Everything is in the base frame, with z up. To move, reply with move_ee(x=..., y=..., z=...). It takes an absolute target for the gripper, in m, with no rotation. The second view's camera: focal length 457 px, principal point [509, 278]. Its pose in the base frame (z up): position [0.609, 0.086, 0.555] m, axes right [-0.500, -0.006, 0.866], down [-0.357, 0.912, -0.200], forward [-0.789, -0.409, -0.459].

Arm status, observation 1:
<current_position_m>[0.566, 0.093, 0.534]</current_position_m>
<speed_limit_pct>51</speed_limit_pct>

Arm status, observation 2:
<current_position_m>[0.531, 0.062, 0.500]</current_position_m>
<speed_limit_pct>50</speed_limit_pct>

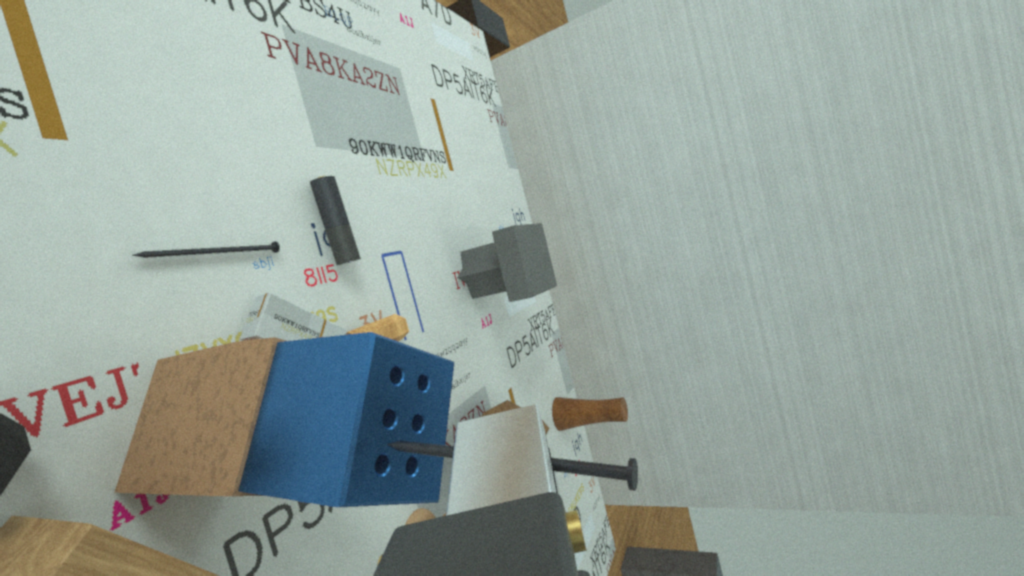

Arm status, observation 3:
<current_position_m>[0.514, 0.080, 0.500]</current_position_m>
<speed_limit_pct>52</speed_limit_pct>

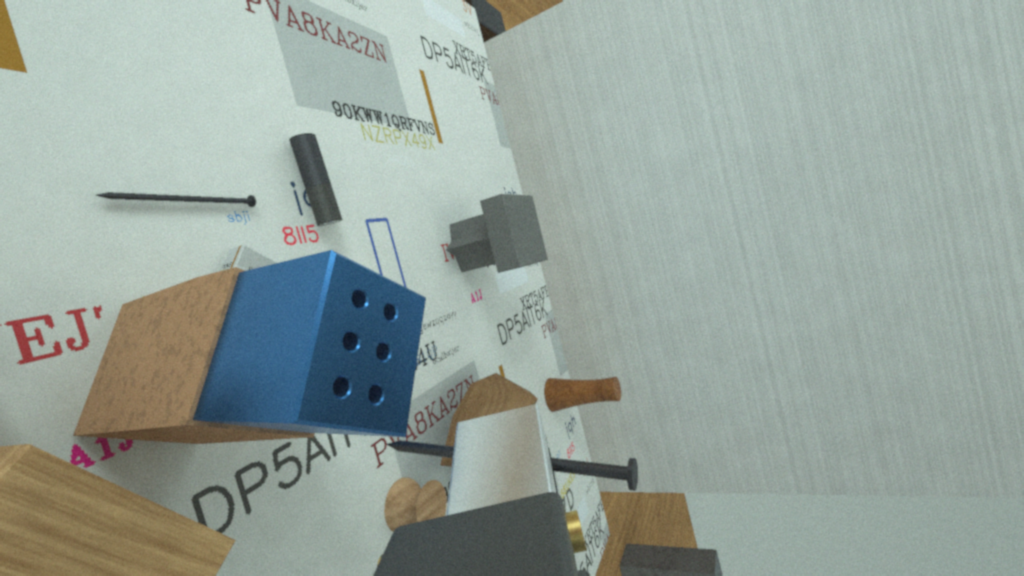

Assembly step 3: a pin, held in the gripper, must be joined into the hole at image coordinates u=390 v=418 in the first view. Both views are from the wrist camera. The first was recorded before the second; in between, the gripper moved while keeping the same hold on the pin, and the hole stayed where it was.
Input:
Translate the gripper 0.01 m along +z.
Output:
move_ee(x=0.514, y=0.080, z=0.510)
